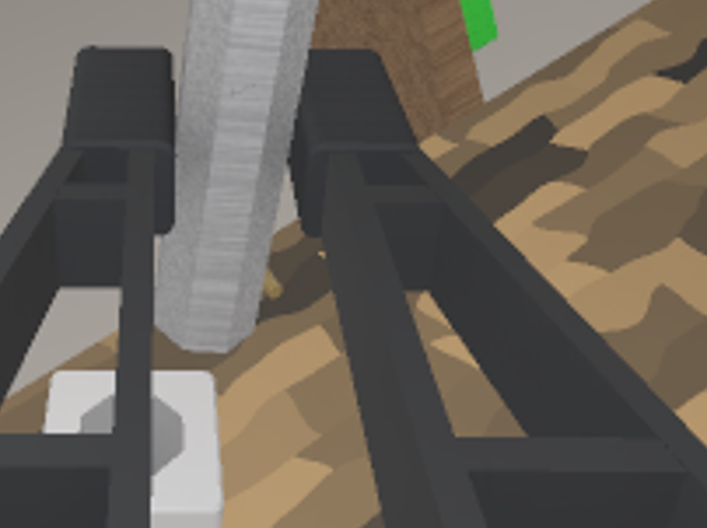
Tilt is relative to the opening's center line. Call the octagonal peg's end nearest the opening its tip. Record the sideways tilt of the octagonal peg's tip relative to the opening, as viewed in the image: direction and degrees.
Left, 5°

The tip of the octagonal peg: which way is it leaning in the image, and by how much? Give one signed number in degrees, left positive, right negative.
5°

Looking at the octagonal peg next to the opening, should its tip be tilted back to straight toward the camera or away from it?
Its tip should be tilted back toward the camera.

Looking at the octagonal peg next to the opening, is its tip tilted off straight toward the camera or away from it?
Its tip is tilted off away from the camera.

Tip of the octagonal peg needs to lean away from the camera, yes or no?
No

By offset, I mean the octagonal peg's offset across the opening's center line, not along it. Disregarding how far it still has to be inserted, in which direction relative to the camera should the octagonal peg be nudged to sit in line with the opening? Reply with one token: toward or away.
toward

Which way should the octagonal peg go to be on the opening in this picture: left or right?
left
